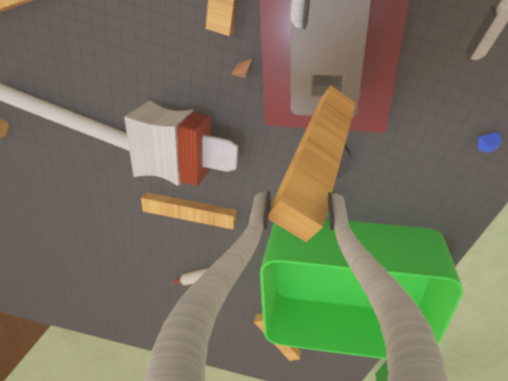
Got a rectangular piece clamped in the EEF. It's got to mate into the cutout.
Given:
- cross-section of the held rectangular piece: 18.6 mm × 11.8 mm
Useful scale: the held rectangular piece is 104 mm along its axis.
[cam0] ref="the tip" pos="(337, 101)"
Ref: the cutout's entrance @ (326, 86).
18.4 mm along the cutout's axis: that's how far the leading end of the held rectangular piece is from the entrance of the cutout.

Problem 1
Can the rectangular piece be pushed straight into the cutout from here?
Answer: No. Tilt the rectangular piece's back end 7° right and 7° to the near side, pivoting on its tip. Roll it 31° counterclockwise, as seen from its back end. Move the rectangular piece 7.7 mm left and 3.9 mm to the near side. Then slide it straight in.

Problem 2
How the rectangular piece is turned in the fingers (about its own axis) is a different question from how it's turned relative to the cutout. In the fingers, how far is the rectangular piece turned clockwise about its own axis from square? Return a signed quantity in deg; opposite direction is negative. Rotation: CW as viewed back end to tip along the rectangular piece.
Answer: 30

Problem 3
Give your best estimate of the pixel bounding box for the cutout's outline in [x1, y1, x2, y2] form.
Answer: [311, 75, 343, 96]

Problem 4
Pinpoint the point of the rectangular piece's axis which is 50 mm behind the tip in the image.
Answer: (321, 144)

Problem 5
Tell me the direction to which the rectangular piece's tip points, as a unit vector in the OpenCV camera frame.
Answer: [0.25, -0.63, 0.74]

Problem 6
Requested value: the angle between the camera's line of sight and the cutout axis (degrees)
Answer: 16°

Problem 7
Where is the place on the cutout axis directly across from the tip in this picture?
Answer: (325, 94)

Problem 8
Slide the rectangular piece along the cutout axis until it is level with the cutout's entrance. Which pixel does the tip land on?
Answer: (338, 92)
